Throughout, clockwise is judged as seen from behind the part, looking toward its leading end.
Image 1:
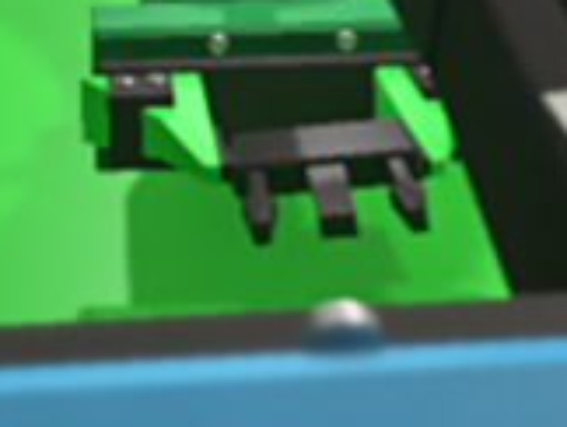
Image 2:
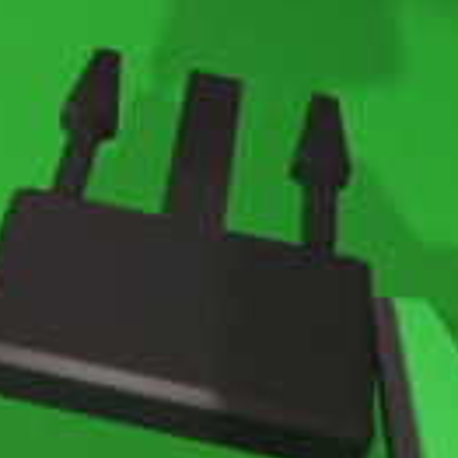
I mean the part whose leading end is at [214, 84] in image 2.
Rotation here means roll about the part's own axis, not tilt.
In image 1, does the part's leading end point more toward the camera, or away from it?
Toward
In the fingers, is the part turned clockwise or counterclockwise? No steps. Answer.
Clockwise
